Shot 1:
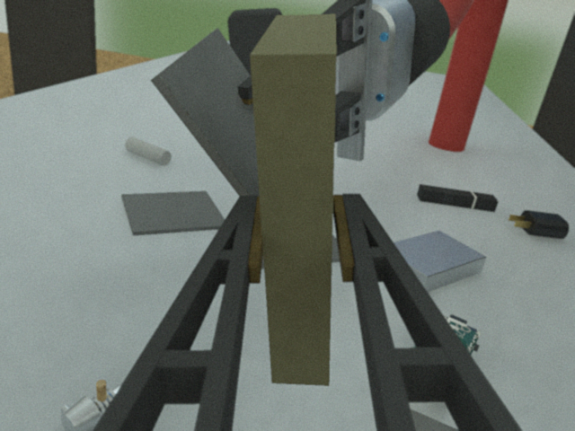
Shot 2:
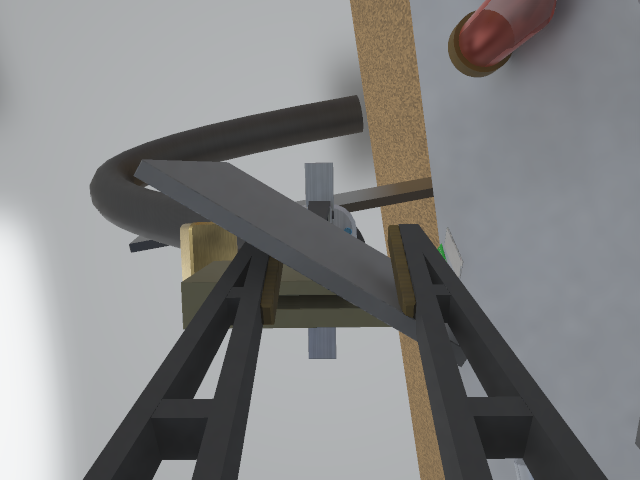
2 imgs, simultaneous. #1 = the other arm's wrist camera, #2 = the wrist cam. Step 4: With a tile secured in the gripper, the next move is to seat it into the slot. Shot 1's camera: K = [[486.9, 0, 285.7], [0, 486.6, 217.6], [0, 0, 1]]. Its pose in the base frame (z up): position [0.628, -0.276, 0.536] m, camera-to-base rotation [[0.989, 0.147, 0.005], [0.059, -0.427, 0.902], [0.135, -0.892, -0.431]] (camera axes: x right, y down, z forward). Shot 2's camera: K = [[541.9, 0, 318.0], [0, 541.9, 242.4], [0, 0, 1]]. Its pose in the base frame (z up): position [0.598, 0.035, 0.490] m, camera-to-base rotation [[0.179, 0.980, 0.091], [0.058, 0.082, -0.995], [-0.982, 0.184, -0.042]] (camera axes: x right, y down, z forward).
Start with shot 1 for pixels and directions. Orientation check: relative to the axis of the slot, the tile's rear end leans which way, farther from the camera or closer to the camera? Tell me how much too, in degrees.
closer, 1°

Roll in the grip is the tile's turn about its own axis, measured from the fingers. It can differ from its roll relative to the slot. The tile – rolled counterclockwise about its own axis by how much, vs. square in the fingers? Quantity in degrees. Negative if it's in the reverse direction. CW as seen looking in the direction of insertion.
-32

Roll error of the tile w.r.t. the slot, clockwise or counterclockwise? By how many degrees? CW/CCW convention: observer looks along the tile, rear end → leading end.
clockwise, 32°

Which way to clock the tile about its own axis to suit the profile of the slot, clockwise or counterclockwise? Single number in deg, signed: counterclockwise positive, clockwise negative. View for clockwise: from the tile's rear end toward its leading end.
+32

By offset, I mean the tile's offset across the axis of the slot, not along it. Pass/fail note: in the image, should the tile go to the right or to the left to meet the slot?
To the right

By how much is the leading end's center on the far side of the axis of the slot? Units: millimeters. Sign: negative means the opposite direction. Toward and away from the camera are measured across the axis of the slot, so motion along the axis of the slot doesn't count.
+7.9

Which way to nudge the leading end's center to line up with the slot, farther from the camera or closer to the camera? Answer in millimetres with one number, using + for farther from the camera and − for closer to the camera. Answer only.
-7.9

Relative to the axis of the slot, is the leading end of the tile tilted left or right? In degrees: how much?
left, 1°
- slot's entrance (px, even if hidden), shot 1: [305, 170]
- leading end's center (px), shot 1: [224, 169]
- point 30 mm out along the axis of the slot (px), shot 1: [309, 135]
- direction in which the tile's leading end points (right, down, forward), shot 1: [-0.11, 0.51, -0.85]
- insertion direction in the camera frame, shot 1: [-0.08, 0.51, -0.86]
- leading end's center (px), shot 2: [319, 222]
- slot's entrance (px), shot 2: [321, 301]
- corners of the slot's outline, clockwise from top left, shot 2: [213, 296], [430, 293], [430, 307], [213, 310]
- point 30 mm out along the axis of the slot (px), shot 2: [318, 327]
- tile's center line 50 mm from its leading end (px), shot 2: [311, 245]
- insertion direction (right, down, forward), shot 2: [0.03, -0.11, 0.99]
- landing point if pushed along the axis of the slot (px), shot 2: [320, 222]
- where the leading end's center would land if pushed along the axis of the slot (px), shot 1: [224, 170]
